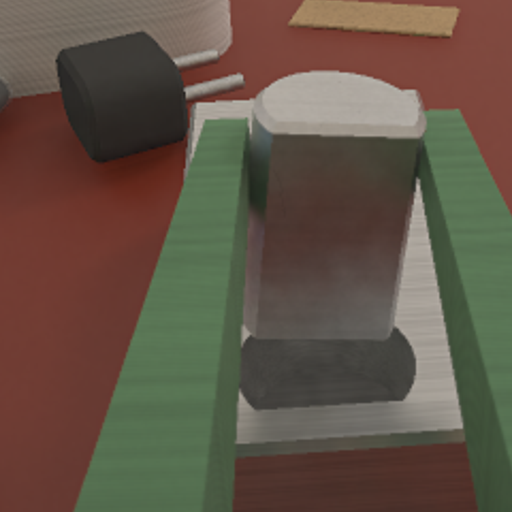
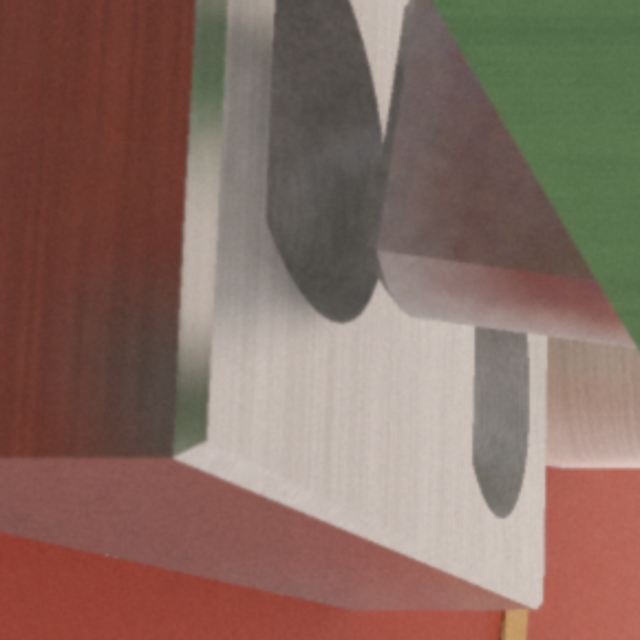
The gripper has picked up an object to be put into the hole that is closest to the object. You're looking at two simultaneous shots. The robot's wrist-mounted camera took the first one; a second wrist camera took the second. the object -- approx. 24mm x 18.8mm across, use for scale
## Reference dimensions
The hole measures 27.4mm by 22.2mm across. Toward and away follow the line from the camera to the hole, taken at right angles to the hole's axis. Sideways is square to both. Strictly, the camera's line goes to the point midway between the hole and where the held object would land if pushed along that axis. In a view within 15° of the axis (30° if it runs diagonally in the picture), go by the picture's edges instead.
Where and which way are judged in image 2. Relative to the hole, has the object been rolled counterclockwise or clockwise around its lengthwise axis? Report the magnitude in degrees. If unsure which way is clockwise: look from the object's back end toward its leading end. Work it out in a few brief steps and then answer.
Across its leading end, its midline runs from (388, 293) to (428, 31)
Matched to the hole, that would run from (386, 291) to (429, 34)
So it's rolled about 2° counterclockwise
=> 2 degrees counterclockwise
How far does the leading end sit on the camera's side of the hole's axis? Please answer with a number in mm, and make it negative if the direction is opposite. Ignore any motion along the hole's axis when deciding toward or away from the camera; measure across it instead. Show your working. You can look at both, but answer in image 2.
Image 2: leading end at (408, 161), hole at (323, 132)
Image 1: leading end at (316, 315), hole at (325, 363)
Let g be the gap along the axis, d the offset away from image 2's camera, and s the offset downward in image 2
s ≈ 2.1 mm
In image 2 it looks 6.0 mm out along the axis: 0.94 g + 0.34 d = 6.0
In image 1 it looks -1.1 mm across the axis (right is positive): -0.51 d + 0.86 s = -1.1
Solving: g = 4.3 mm, d = 5.7 mm
=> -5.7
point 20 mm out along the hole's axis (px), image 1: (320, 257)
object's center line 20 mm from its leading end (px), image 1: (328, 206)
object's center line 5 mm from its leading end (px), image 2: (471, 170)
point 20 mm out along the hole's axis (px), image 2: (595, 131)
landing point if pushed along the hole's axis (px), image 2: (354, 161)
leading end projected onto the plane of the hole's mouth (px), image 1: (317, 336)
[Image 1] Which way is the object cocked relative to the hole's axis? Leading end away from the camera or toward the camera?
toward
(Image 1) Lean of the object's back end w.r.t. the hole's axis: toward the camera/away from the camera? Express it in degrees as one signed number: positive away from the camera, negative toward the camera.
2
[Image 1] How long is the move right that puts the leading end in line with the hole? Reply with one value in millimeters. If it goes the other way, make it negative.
1.1
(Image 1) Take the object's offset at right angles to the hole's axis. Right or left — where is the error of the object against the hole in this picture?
Left
